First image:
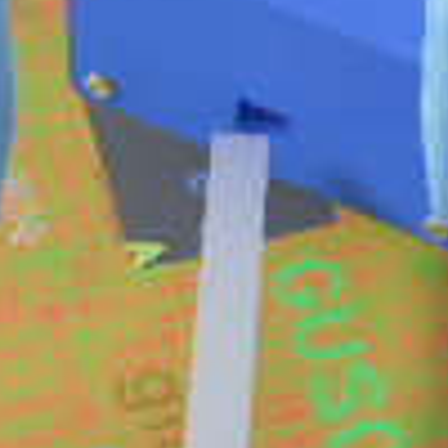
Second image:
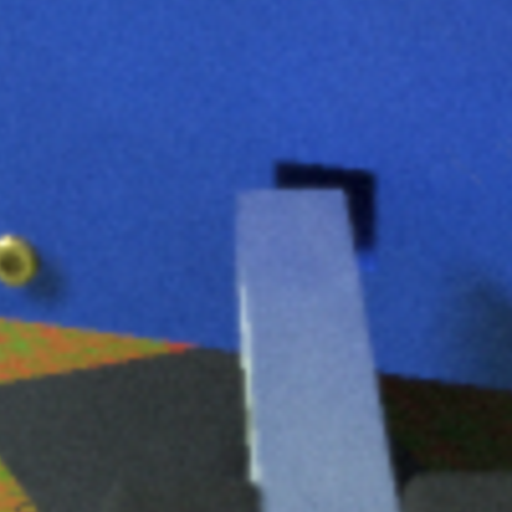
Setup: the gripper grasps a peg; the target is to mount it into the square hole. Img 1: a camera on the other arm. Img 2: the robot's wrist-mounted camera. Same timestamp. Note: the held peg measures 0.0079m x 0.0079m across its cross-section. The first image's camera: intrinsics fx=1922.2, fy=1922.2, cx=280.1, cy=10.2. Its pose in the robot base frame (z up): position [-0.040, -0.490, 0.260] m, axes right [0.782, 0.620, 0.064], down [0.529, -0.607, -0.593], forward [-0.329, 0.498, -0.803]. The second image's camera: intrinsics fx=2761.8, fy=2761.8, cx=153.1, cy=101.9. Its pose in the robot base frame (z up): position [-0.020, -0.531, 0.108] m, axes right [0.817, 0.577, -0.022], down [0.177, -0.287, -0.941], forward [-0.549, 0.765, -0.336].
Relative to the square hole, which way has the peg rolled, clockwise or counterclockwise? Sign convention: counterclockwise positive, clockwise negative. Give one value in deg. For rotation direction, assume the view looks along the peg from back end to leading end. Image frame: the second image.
0
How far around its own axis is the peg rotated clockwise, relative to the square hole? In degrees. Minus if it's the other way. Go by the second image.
0
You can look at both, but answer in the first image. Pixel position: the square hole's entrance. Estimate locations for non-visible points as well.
(262, 124)
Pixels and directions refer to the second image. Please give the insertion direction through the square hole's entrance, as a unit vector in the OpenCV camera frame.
[0.36, -0.32, 0.87]
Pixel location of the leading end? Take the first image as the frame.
(239, 149)
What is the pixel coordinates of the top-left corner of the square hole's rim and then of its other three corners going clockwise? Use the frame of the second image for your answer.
(274, 159), (377, 171), (377, 271), (275, 258)
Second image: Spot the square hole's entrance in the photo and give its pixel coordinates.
(325, 215)
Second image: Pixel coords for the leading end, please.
(290, 238)
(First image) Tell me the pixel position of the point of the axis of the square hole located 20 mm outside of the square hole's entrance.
(201, 232)
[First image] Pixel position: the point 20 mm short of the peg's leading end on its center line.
(229, 274)
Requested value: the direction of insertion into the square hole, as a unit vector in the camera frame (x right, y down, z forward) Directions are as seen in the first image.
[0.41, -0.72, 0.56]
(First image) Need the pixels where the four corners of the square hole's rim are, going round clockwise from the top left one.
(237, 97), (290, 119), (286, 150), (235, 128)
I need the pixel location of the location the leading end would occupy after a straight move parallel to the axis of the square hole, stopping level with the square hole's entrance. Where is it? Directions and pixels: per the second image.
(313, 212)
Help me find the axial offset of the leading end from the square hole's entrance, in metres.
0.0054
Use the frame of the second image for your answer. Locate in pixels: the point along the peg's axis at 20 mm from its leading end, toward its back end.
(304, 353)
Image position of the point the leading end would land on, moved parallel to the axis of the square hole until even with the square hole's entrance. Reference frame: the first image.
(255, 121)
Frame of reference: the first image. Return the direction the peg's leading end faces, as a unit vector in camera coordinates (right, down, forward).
[0.06, -0.81, 0.59]
